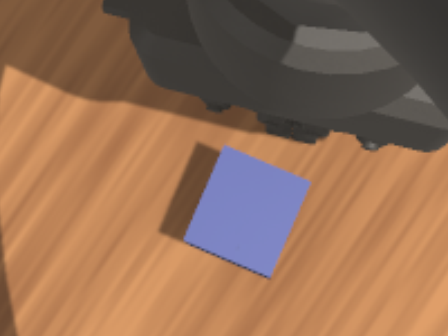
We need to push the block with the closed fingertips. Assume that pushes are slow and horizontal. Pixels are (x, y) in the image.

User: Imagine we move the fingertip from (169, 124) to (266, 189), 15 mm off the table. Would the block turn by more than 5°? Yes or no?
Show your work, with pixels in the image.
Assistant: In the image, it goes mostly right.
The center of mass is at (247, 214).
The push's line passes above the center of mass.
Pushing right, above the center of mass, turns it clockwise.
Answer: Yes
